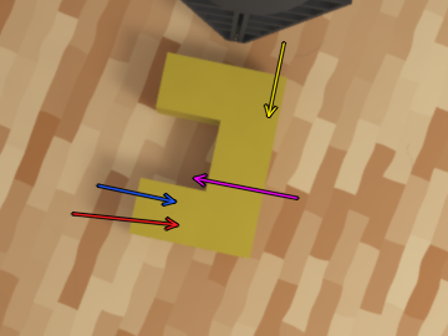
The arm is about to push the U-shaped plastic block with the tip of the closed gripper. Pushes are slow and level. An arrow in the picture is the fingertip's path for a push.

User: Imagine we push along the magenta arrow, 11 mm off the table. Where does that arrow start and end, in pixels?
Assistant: From (297, 198) to (194, 178)

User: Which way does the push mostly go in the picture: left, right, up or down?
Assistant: left

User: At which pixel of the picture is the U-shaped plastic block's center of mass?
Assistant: (215, 158)

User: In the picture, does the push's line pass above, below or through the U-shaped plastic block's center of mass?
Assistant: Below it

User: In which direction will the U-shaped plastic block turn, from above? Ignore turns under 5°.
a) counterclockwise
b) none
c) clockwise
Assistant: c
